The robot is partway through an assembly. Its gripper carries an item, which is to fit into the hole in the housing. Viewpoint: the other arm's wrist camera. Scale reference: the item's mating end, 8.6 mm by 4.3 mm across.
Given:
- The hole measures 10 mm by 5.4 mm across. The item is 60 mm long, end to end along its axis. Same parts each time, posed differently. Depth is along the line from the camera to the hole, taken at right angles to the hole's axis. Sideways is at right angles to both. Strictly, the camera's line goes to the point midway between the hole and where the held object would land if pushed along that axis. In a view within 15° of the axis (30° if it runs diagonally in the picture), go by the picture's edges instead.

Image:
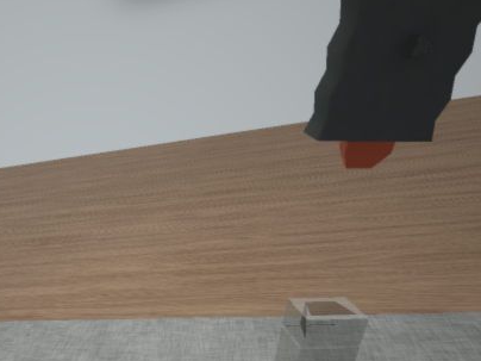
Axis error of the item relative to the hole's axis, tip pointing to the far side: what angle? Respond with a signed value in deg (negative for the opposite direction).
+6
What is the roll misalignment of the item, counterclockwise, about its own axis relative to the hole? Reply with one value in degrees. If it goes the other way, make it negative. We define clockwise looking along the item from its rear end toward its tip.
-1
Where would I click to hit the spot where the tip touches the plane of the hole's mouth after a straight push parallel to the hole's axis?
(319, 301)

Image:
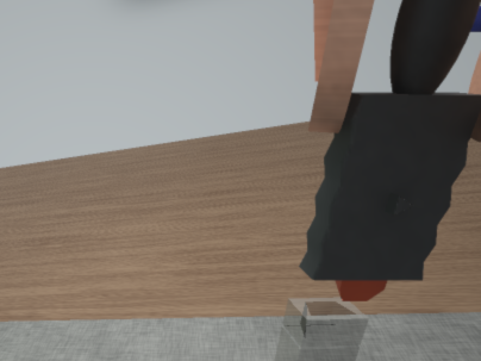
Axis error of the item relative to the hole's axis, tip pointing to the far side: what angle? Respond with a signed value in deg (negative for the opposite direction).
0
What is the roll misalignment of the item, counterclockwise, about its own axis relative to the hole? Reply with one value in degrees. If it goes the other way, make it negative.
-2
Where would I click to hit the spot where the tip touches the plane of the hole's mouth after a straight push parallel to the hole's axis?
(344, 321)

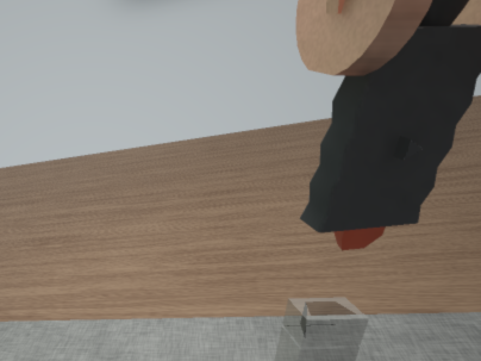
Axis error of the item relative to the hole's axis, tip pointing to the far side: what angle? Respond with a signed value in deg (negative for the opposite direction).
+6
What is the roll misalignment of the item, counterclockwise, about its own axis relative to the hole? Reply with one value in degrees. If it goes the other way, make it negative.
+7
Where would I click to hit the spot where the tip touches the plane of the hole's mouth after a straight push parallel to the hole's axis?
(330, 311)

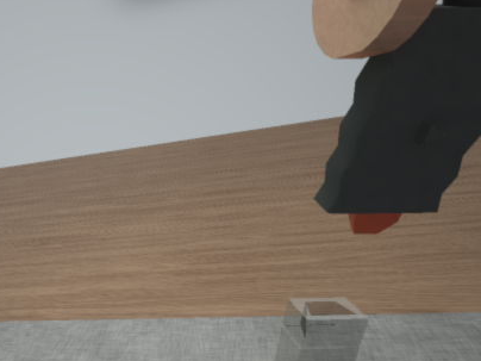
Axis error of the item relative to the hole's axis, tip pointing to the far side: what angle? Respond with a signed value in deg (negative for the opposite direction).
+8
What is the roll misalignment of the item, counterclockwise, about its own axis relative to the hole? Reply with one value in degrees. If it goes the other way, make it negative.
0
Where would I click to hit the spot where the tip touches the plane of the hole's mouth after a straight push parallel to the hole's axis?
(339, 308)
